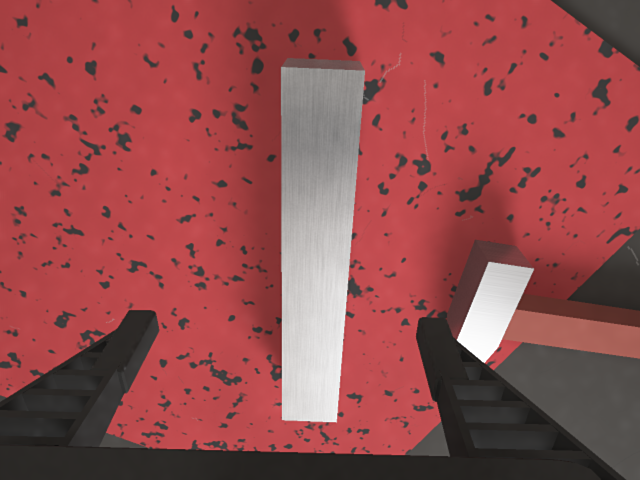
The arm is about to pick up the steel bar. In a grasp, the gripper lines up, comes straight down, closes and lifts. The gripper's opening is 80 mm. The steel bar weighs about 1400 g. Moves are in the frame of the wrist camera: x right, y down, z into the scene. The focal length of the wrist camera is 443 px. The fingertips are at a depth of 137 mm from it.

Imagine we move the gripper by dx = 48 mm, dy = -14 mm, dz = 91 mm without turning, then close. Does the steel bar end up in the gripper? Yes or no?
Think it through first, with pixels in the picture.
Open fingertips: (315, 262) and (470, 266)
Their height above the table: 12 mm
Way in: a finger hits the steel bar at (299, 288).
Answer: No

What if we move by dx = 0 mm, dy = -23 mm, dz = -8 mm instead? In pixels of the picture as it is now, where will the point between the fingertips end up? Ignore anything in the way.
(285, 250)

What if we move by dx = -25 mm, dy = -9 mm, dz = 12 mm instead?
(215, 291)

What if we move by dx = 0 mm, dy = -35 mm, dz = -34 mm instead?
(276, 203)

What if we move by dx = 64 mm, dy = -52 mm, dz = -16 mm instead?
(515, 144)

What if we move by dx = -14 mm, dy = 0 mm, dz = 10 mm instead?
(246, 318)

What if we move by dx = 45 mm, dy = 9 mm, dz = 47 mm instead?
(404, 324)
